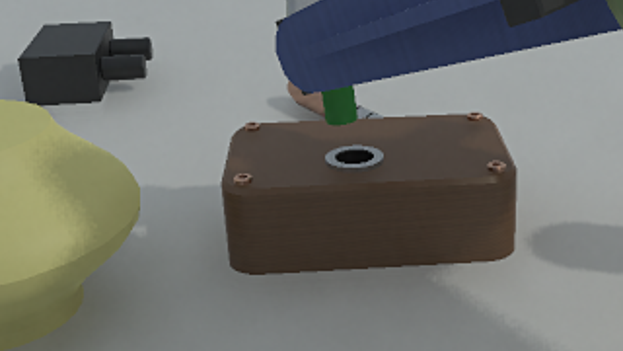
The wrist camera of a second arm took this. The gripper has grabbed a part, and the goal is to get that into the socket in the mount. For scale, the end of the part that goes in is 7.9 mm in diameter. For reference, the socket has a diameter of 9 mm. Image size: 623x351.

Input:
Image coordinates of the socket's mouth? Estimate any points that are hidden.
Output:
[354, 156]
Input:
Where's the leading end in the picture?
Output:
[342, 120]
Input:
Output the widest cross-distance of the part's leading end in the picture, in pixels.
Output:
32
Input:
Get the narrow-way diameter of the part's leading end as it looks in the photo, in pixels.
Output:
9
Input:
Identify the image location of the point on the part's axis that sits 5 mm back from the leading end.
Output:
[339, 101]
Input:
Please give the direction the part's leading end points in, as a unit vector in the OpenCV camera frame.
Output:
[0.12, 0.93, 0.35]
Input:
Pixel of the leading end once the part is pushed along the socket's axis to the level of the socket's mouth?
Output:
[343, 151]
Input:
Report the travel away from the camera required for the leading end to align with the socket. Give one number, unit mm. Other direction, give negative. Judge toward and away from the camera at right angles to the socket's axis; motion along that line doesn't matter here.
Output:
-3
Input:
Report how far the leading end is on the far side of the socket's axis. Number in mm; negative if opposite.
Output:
+3
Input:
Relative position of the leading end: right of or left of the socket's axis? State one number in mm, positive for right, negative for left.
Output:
-3
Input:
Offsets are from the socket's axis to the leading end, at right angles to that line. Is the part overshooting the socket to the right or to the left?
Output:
left
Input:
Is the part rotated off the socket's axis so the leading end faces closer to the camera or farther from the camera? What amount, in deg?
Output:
4.0° closer
